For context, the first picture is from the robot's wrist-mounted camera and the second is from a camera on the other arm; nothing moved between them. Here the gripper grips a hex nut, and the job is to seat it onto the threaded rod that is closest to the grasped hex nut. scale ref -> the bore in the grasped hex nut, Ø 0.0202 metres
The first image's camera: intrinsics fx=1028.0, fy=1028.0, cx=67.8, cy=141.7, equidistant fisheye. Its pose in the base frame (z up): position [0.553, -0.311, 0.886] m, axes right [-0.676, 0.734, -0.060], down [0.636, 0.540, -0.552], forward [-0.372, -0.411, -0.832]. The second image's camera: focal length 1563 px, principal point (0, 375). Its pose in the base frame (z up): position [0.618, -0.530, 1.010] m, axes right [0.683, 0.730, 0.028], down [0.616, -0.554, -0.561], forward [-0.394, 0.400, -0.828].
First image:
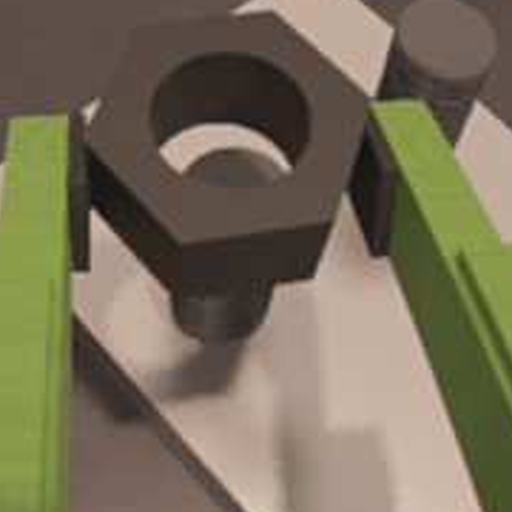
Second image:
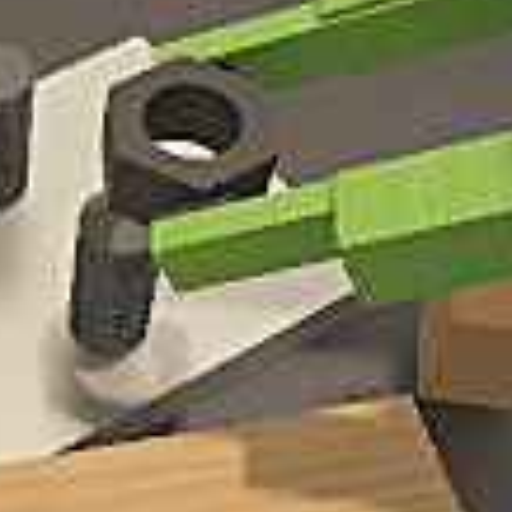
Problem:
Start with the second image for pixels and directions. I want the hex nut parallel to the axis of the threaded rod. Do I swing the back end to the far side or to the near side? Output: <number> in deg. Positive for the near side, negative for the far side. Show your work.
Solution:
Bottom at (180, 177)
10 mm back along its center line: (187, 144)
If it were straight, that would be at (186, 144)
The difference has a component of 0.3 px to the far side
At about 3.65 px/mm, that's 0.3 / 3.65 = 0.1 mm
Its back end leans asin(0.1 / 10) = 1° that way, so its bottom points to the near side
So: 1
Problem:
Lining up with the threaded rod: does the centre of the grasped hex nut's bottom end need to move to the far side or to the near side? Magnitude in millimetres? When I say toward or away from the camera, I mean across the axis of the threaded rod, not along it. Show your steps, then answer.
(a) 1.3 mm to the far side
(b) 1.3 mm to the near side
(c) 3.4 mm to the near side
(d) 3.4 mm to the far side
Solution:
The second image: bottom at (180, 177), threaded rod at (123, 218)
The first image: bottom at (221, 186), threaded rod at (236, 195)
Let g be the gap along the axis, d the offset away from the second image's camera, and s the offset to the right in the second image
s ≈ 10.5 mm
In the second image it looks 10.0 mm out along the axis: 0.65 g + 0.76 d - 0.02 s = 10.0
In the first image it looks -2.2 mm across the axis (right is positive): 0.99 d + 0.11 s = -2.2
Solving: g = 19.7 mm, d = -3.4 mm
So: d
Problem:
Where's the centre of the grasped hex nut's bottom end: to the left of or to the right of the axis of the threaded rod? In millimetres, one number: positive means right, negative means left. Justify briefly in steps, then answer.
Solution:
Bottom at (180, 177), threaded rod at (123, 218)
Gap along the axis ≈ 19.7 mm
Pushed straight on, it lands at (168, 237)
Its miss has a component of 48.2 px right
Scale that way ≈ 4.59 px/mm
Offset = 48.2 / 4.59 = 10.5 mm
So: 10.5
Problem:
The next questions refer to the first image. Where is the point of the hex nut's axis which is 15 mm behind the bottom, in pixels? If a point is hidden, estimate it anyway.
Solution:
(229, 126)
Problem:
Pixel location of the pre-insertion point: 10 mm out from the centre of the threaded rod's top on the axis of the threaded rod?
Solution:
(241, 161)
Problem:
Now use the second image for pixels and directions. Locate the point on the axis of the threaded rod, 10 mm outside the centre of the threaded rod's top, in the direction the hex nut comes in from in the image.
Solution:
(127, 188)
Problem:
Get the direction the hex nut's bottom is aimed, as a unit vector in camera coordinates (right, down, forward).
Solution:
[-0.05, 0.56, 0.82]
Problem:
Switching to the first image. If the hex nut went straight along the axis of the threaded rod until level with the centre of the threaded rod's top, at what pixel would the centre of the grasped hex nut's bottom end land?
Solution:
(212, 252)
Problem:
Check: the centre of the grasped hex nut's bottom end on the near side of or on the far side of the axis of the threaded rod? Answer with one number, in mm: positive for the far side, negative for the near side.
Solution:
-10.8
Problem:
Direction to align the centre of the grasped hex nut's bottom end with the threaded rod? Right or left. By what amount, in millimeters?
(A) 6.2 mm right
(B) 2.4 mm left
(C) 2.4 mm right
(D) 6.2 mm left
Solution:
C
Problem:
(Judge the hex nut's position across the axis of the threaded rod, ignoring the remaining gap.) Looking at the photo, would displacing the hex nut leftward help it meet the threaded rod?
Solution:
No
